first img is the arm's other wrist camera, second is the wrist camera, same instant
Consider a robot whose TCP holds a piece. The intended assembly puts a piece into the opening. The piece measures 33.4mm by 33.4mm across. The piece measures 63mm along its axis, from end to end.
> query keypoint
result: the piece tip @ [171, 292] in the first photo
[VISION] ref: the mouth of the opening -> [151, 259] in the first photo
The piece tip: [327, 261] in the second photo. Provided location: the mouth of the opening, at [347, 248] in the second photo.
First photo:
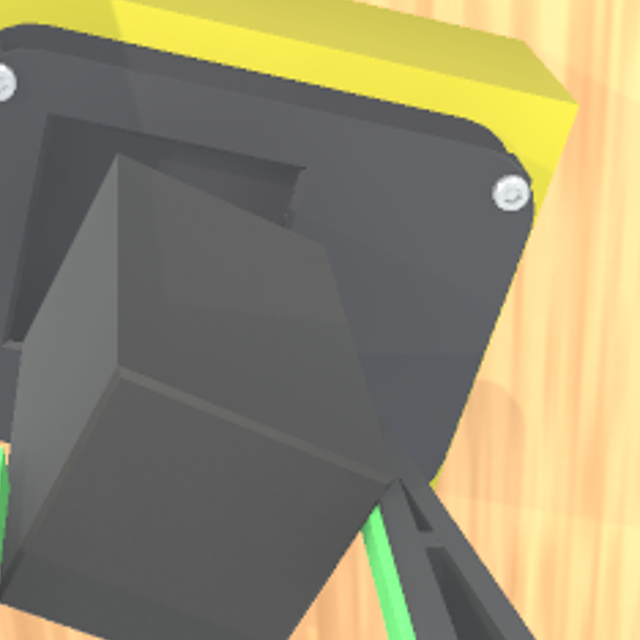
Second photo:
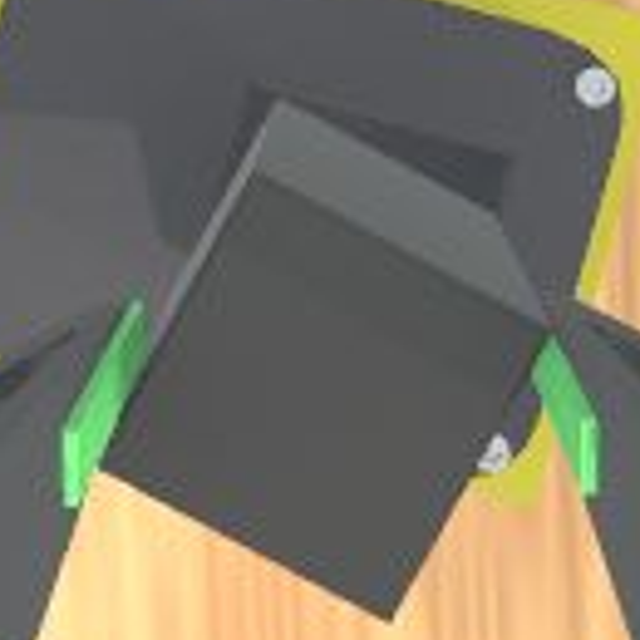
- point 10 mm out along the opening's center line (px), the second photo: [347, 263]
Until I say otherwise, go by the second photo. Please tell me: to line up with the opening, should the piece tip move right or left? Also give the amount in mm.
2.8 mm right
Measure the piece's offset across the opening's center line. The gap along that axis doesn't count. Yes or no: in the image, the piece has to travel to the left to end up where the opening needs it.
No
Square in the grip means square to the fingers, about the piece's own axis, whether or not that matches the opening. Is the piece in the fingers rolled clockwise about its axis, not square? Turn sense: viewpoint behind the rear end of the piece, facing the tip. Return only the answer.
yes
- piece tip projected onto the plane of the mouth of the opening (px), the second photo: [327, 244]
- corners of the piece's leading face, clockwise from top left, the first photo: [120, 157], [316, 246], [218, 414], [29, 337]
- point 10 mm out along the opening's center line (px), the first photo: [152, 288]
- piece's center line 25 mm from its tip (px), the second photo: [325, 305]
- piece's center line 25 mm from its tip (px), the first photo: [178, 375]
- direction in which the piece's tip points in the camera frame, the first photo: [-0.07, -0.48, 0.88]
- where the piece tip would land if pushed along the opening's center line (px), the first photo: [169, 261]
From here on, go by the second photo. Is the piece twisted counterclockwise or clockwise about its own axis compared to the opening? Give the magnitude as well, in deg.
13 degrees clockwise
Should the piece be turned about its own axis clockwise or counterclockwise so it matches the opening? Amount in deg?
13 degrees counterclockwise
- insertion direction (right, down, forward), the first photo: [-0.07, -0.48, 0.88]
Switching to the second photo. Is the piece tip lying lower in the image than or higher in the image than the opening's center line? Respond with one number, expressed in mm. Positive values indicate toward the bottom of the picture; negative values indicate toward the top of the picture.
-0.5
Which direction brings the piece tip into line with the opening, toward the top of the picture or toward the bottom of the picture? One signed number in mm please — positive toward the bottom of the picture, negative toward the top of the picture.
0.5
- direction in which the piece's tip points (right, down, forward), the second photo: [0.00, -0.05, 1.00]
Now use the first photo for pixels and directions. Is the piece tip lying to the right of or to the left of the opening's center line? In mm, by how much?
2.8 mm right
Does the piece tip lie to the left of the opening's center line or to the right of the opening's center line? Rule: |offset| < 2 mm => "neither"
right
